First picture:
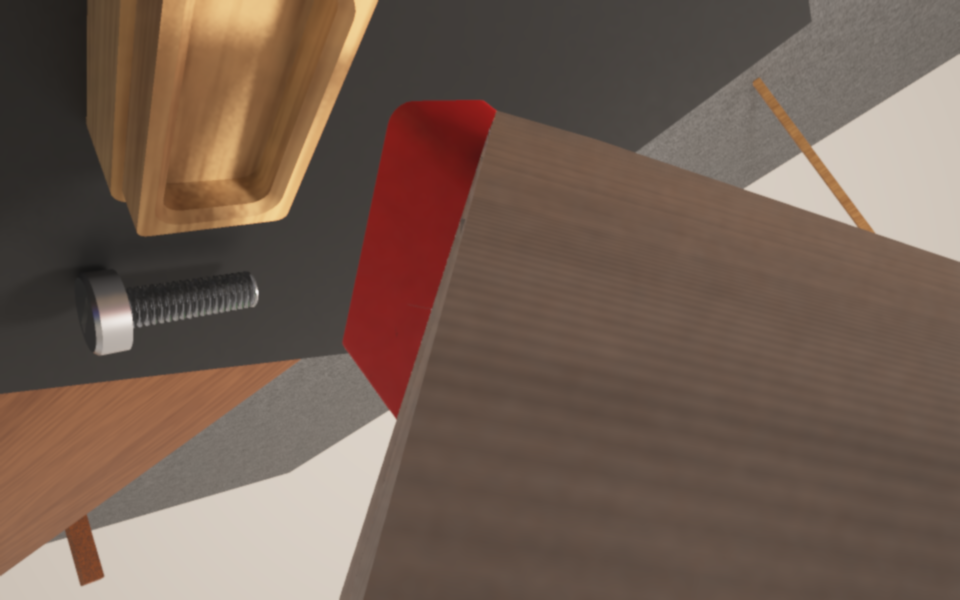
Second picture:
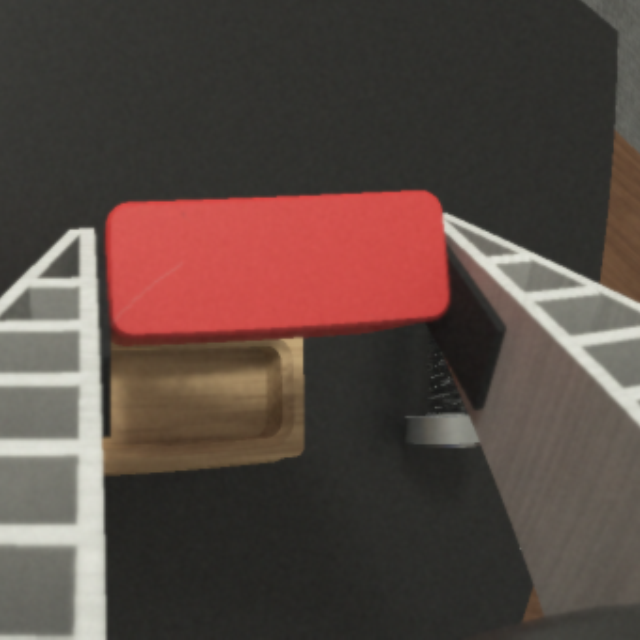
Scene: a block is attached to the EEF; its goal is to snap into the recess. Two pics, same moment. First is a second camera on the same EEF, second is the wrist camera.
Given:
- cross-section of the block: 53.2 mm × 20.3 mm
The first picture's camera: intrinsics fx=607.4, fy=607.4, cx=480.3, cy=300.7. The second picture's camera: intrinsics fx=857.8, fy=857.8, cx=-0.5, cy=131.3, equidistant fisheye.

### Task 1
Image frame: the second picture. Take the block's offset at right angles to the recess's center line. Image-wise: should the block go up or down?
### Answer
Down
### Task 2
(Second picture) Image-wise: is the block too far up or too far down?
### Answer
Too far up
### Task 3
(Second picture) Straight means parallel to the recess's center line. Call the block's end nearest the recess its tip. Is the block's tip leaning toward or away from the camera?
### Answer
It's leaning away from the camera.
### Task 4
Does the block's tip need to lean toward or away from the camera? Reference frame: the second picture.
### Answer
It needs to lean toward the camera.
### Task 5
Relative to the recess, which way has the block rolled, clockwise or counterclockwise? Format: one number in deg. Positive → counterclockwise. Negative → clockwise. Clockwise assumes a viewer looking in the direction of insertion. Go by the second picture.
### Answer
1
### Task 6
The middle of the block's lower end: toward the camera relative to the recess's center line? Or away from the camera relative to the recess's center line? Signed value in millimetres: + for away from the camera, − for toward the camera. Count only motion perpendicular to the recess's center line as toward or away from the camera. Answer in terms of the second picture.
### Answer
1.5
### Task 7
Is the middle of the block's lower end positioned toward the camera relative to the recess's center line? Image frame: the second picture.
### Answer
no
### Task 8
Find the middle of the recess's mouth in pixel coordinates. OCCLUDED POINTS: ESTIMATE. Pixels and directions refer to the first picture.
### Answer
[245, 124]
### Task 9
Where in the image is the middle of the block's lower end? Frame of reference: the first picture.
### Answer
[408, 235]
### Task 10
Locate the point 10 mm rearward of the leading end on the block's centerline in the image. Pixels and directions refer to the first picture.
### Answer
[439, 268]
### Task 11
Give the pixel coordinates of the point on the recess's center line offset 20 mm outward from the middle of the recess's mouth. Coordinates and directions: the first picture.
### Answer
[287, 219]
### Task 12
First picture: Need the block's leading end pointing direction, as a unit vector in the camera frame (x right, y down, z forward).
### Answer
[-0.59, -0.63, 0.50]
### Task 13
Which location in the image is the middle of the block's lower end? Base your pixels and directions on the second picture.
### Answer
[244, 287]
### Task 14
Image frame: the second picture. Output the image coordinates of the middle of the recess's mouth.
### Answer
[181, 397]
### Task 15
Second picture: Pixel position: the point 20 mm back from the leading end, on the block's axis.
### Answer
[265, 275]
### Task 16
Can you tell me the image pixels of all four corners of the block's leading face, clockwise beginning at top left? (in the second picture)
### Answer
[106, 242], [370, 231], [377, 329], [108, 343]
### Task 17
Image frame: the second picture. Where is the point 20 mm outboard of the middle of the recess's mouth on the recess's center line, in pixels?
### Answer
[227, 399]
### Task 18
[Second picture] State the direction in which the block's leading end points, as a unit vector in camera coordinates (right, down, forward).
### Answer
[0.10, 0.28, 0.96]
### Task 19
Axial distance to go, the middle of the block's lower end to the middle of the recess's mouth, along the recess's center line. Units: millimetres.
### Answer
26.2 mm
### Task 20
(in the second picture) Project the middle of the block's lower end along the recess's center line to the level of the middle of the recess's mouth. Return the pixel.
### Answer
[182, 299]
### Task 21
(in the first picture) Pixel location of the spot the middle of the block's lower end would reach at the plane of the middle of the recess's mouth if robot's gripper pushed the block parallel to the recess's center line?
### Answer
[353, 123]
